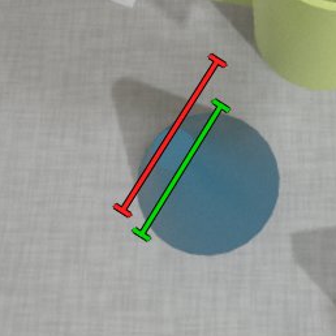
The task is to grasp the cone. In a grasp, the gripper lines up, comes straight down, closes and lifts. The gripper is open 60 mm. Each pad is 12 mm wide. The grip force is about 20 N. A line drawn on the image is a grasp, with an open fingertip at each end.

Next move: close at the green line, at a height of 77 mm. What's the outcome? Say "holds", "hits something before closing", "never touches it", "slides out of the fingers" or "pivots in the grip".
holds
